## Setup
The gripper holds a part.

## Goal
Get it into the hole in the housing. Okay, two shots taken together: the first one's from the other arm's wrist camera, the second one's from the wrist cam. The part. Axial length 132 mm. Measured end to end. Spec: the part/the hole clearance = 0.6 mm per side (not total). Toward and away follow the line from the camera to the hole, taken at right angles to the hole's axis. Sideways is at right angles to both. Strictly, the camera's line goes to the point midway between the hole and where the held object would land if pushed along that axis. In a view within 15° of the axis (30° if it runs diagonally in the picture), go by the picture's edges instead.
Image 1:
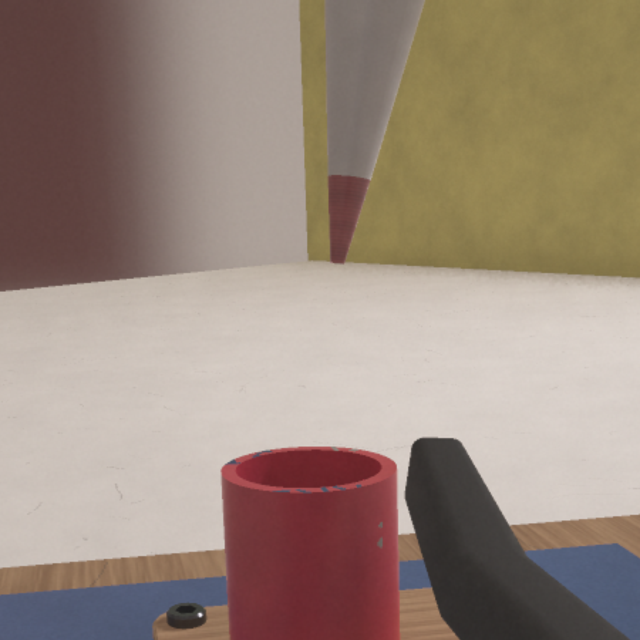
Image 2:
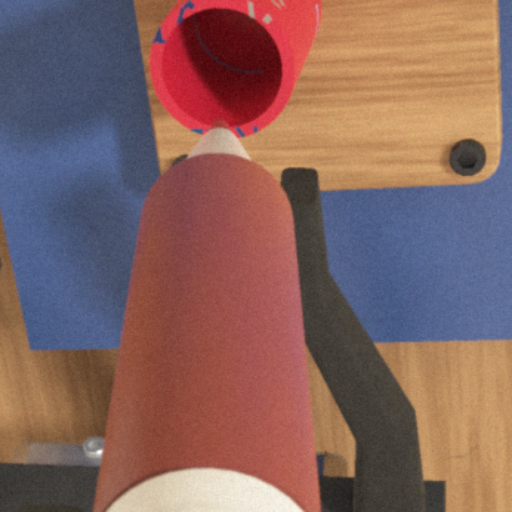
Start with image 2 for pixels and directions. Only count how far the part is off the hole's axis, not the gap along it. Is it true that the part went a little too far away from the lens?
No
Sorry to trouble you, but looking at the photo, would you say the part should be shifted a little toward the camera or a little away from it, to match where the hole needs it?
away
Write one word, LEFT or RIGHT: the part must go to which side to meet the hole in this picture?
LEFT
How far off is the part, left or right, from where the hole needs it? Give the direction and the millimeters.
3.6 mm right
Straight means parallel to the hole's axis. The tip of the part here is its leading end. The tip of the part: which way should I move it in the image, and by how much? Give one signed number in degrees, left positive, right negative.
-7°
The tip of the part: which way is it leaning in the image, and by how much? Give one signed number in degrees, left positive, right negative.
7°
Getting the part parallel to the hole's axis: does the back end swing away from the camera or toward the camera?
away
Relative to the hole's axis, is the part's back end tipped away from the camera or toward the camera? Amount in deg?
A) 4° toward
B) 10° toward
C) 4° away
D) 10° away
B
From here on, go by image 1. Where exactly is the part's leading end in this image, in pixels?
(337, 263)
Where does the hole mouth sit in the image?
(307, 467)
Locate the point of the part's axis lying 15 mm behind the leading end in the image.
(353, 144)
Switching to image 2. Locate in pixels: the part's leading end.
(219, 125)
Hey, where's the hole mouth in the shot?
(221, 68)
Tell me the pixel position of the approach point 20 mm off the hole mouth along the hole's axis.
(195, 116)
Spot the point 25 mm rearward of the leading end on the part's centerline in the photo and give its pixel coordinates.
(218, 180)
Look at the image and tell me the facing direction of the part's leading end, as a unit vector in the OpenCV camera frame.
[0.05, -0.48, 0.88]
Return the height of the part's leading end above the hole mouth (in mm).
26.4
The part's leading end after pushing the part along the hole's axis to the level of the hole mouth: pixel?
(251, 61)
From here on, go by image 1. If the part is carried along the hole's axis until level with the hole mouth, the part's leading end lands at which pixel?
(342, 463)
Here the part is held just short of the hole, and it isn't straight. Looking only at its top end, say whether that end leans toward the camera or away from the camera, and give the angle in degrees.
Away from the camera, 7°
